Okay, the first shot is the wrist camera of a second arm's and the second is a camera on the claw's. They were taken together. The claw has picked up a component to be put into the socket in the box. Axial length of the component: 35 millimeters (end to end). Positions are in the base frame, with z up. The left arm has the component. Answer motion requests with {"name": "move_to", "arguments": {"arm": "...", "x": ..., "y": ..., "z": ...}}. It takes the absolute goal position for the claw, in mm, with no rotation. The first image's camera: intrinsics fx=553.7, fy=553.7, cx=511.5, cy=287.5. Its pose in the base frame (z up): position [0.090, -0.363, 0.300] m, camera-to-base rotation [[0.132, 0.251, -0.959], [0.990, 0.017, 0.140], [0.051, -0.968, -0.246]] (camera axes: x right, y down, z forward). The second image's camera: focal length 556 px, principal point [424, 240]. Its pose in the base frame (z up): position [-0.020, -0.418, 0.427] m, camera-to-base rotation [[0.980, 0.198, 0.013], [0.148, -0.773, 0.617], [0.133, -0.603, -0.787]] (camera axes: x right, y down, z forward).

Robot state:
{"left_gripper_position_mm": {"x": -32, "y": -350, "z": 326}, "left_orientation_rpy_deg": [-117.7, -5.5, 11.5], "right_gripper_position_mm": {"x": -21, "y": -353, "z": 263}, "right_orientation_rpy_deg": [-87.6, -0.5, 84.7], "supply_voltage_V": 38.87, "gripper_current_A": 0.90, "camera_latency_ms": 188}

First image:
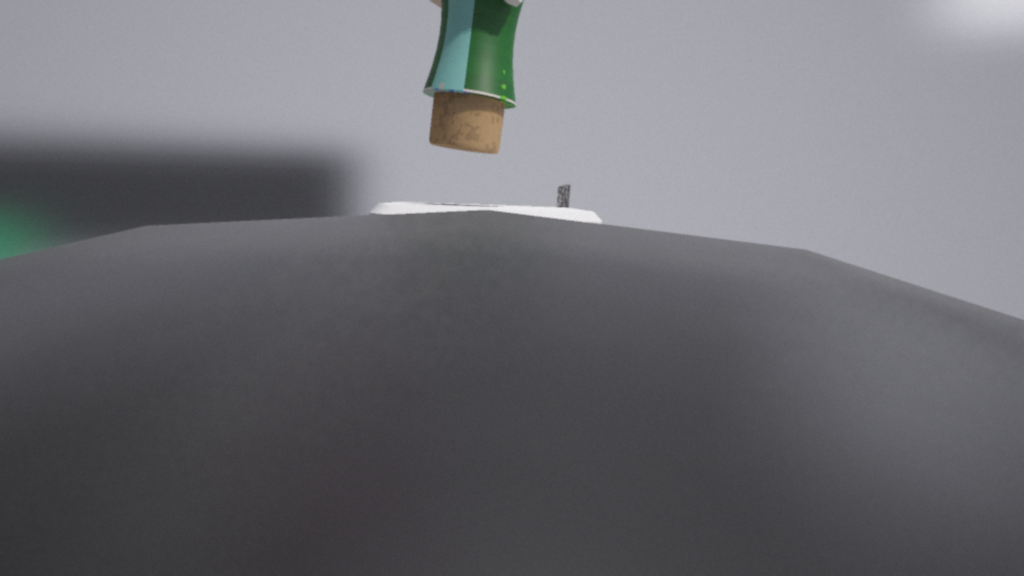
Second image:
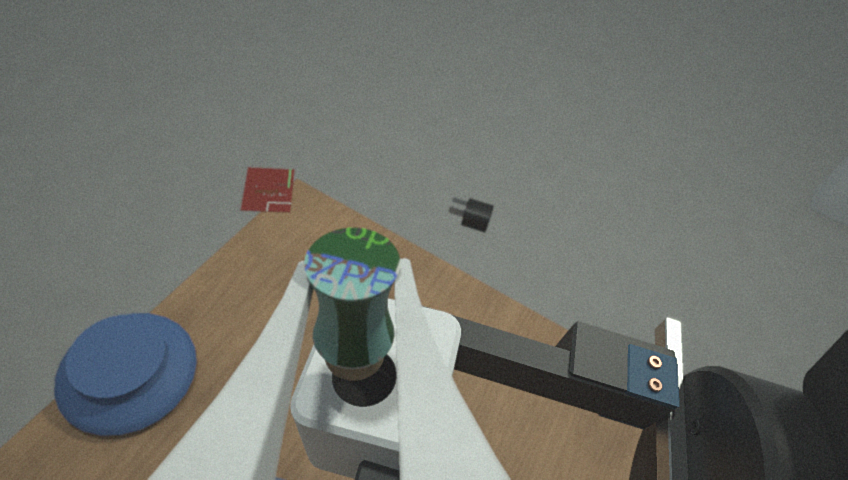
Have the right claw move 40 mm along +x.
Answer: {"name": "move_to", "arguments": {"arm": "right", "x": 19, "y": -353, "z": 263}}
